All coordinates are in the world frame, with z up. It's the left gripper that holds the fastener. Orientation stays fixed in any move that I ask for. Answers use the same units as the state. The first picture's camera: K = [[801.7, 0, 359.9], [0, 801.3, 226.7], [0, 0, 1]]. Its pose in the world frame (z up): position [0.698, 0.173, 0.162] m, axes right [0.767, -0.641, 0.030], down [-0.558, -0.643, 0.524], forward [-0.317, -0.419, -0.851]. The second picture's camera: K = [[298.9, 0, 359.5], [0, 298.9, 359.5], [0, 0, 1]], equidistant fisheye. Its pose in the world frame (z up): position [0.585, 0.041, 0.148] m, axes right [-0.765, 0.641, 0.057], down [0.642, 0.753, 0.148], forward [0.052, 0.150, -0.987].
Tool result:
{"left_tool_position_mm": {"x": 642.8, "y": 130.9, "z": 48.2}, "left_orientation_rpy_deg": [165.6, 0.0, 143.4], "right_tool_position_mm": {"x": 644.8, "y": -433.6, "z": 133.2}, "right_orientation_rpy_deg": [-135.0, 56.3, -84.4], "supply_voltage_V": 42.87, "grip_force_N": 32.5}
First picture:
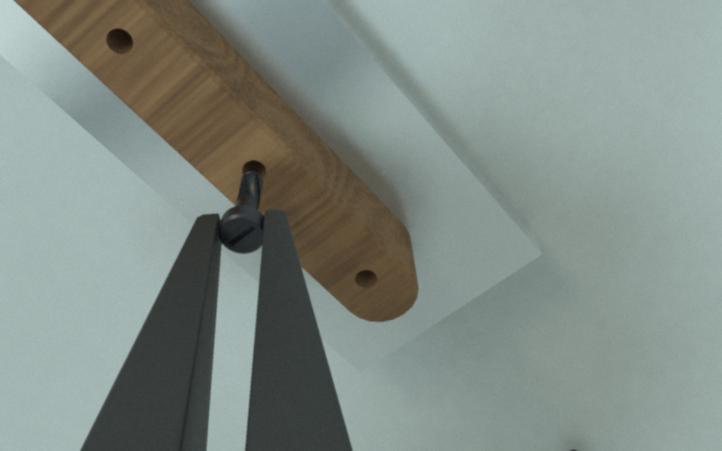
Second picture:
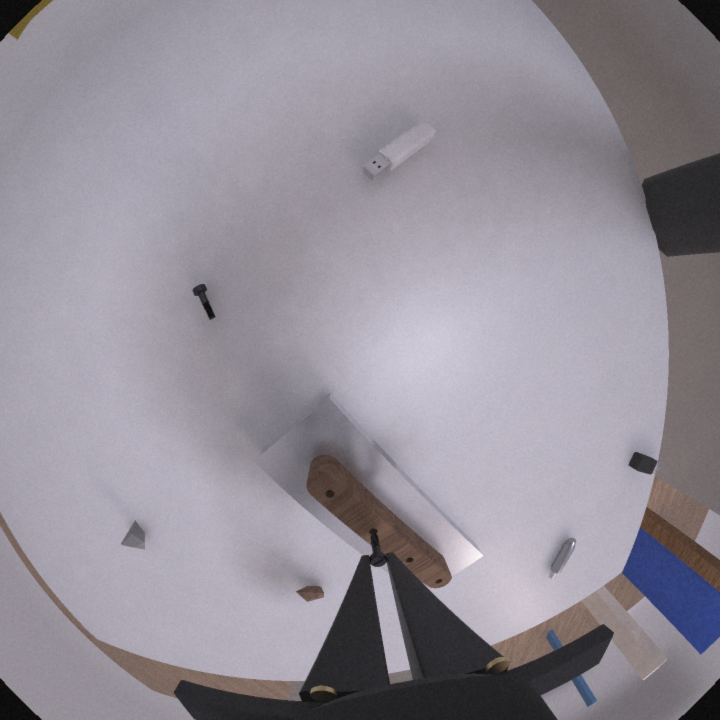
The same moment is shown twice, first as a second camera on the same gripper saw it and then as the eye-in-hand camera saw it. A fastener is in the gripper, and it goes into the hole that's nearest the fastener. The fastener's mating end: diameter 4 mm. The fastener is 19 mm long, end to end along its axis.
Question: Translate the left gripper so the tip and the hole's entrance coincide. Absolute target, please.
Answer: {"x": 642.8, "y": 130.9, "z": 44.5}

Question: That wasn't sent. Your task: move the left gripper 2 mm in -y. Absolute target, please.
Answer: {"x": 642.8, "y": 128.9, "z": 48.2}
